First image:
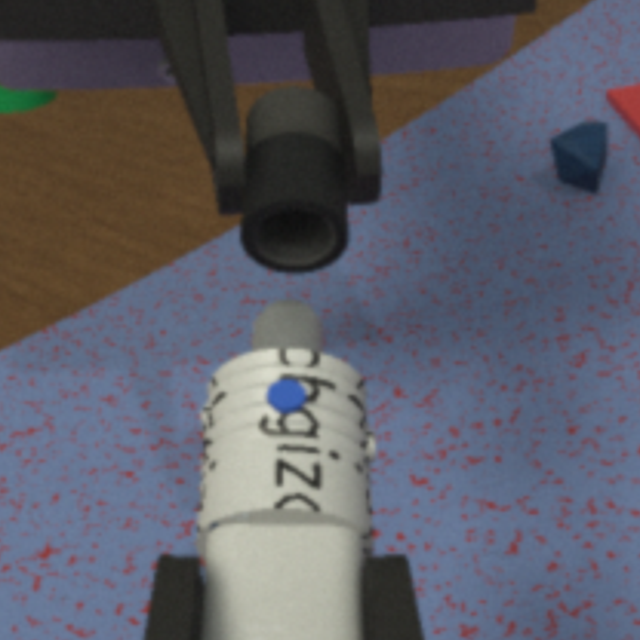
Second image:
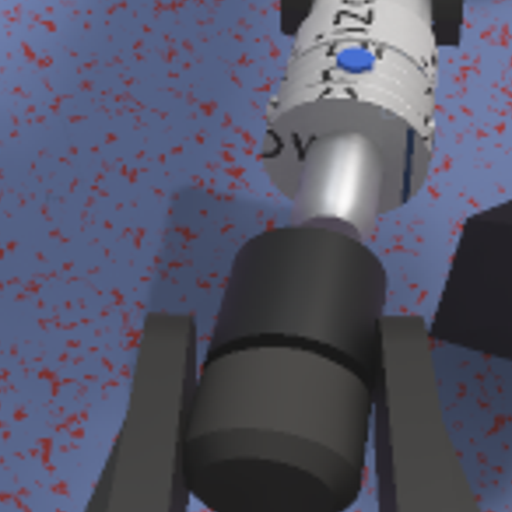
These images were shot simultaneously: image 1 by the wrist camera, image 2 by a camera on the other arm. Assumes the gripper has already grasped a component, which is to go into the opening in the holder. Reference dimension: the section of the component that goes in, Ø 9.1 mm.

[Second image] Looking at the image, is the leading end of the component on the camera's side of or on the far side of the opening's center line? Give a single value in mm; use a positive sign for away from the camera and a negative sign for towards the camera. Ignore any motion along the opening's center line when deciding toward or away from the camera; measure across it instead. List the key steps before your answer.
The second image: tip at (329, 237), opening at (309, 278)
The first image: tip at (288, 315), opening at (294, 238)
Let g be the gap along the axis, d the offset away from the second image's camera, and s the offset to the right in the second image
s ≈ 1.2 mm
In the second image it looks 5.0 mm out along the axis: 0.72 g - 0.7 d = 5.0
In the first image it looks 10.8 mm out along the axis: 0.7 g + 0.71 d + 0.06 s = 10.8
Solving: g = 11.0 mm, d = 4.2 mm
Answer: 4.2
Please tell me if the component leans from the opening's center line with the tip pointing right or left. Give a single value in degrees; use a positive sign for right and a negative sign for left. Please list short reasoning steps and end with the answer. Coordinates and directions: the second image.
Tip at (329, 237)
30 mm back along its center line: (359, 84)
If it were straight, that would be at (356, 84)
The difference has a component of 3.5 px right
At about 7.93 px/mm, that's 3.5 / 7.93 = 0.4 mm
Its rear end leans asin(0.4 / 30) = 1° that way, so its tip points left
Answer: -1
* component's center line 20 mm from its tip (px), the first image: (286, 433)
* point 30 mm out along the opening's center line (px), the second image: (341, 108)
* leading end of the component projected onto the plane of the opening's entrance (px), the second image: (316, 306)
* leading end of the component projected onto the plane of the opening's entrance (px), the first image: (288, 258)
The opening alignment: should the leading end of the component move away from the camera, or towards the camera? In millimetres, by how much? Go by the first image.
4.2 mm towards
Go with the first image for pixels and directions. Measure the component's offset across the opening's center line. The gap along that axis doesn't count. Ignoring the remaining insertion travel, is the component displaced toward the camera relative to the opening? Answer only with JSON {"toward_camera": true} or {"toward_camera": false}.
{"toward_camera": false}
